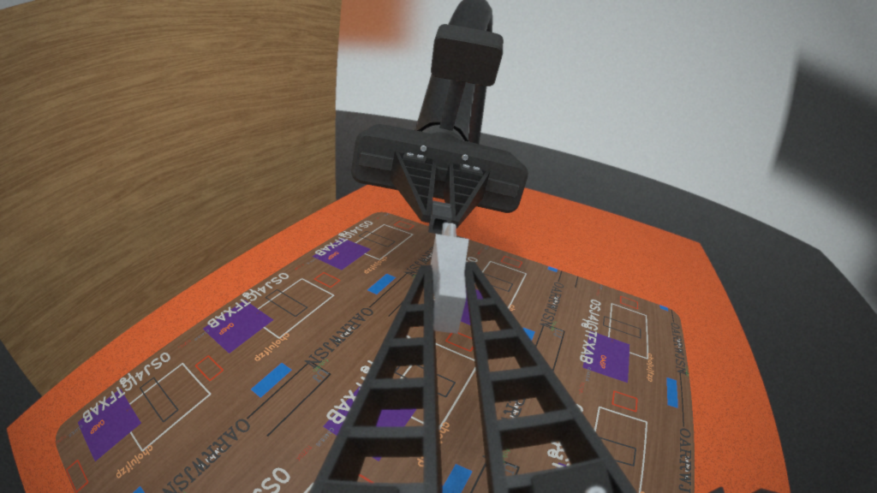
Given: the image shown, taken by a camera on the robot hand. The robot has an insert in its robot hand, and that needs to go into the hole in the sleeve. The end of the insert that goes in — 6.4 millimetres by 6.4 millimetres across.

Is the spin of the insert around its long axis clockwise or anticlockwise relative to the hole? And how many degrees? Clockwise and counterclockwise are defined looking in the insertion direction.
Anticlockwise, 3°
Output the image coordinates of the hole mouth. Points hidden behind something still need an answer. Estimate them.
(440, 225)
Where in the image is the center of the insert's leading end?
(448, 229)
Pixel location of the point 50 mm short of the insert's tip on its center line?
(448, 279)
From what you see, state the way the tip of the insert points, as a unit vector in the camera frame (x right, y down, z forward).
[0.03, -0.42, 0.91]
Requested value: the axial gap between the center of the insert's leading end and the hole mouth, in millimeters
2.2 mm
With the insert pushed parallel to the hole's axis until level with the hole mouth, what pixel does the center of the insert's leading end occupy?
(448, 227)
